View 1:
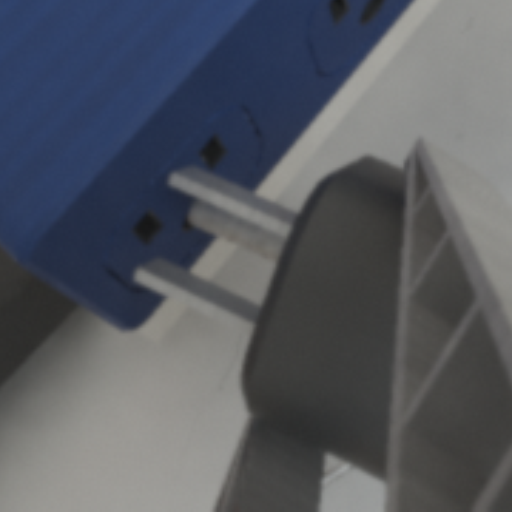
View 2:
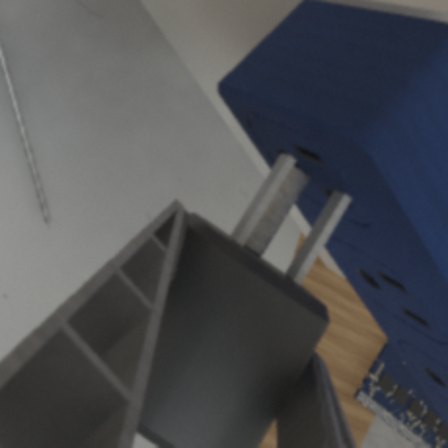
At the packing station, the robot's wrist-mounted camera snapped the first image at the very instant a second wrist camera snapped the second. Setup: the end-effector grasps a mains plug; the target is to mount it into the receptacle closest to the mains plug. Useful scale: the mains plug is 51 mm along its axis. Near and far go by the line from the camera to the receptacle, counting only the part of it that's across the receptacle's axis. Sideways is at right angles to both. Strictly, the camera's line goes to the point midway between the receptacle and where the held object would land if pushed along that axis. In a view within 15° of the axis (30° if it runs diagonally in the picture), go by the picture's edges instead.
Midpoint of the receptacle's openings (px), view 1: (190, 200)
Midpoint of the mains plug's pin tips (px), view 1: (177, 213)
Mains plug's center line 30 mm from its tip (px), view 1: (380, 307)
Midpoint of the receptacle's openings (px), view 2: (306, 169)
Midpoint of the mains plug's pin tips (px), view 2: (309, 172)
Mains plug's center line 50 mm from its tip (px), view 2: (162, 411)
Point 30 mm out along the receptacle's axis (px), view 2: (202, 284)
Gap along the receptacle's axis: 1.4 mm
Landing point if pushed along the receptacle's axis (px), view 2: (313, 166)
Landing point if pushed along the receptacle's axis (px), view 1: (170, 206)
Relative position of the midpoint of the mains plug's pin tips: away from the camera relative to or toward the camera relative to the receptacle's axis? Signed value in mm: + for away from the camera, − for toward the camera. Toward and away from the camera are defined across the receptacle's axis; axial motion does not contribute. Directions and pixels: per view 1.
-4.3
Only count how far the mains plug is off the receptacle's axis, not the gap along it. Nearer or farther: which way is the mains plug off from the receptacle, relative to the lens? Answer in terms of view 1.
Nearer
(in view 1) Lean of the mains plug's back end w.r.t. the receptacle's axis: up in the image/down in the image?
Up
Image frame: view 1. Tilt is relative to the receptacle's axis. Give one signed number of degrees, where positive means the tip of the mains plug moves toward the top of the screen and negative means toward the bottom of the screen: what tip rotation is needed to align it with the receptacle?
14.7
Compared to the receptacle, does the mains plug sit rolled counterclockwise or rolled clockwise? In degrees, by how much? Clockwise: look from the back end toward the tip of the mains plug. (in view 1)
Counterclockwise, 26.0°
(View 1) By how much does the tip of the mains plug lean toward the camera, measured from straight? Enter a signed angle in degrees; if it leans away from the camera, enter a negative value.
2.5°
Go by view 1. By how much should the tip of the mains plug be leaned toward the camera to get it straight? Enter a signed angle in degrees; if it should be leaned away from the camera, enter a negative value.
-2.5°
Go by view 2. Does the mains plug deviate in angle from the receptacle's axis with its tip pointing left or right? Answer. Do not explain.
Left
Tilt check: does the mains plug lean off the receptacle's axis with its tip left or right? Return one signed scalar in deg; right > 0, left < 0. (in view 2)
-10.3
